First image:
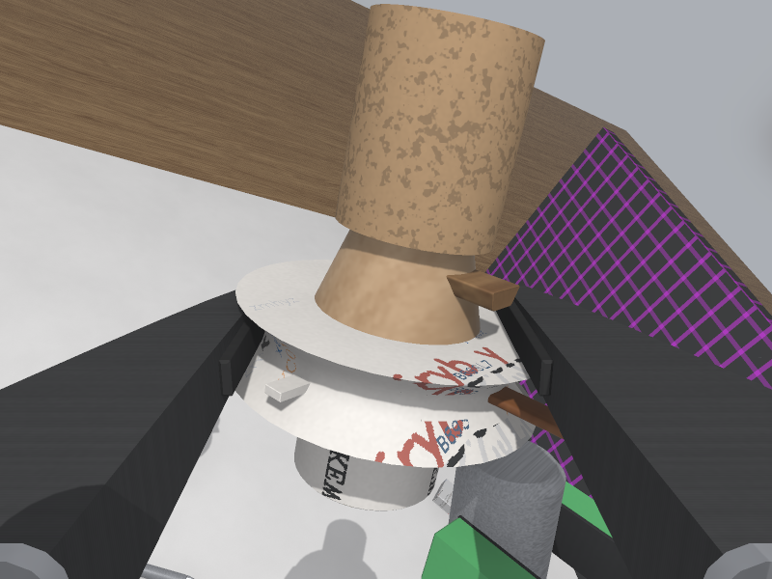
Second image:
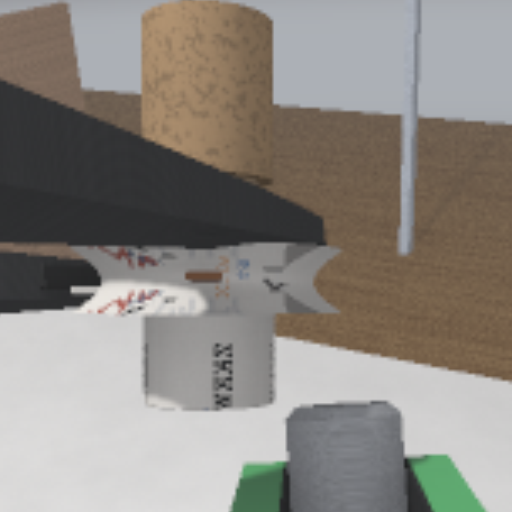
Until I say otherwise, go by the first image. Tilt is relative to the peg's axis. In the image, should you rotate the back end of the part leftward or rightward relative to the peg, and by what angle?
Leftward, 5.8°
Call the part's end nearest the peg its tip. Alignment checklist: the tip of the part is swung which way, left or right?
left
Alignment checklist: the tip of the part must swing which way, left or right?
right
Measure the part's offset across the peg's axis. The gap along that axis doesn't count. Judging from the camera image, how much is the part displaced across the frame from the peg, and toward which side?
26.6 mm toward the left
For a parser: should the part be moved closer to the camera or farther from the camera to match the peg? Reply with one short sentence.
It should be moved farther from the camera.
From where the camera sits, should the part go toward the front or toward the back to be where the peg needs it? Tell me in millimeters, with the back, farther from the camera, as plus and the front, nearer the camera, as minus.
+12.8 mm
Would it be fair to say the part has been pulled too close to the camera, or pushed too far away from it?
pulled
